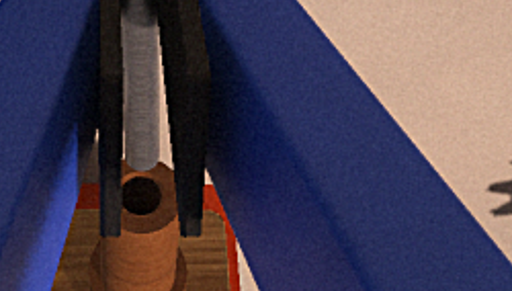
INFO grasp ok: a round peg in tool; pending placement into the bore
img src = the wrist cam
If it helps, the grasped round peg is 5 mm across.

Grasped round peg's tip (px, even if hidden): [142, 157]
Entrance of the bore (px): [140, 193]
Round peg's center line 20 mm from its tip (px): [140, 78]
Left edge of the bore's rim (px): [119, 192]
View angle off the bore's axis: 28°
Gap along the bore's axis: 10.7 mm
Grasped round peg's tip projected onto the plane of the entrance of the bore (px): [140, 194]
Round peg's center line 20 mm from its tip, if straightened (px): [145, 78]
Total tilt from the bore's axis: 2°
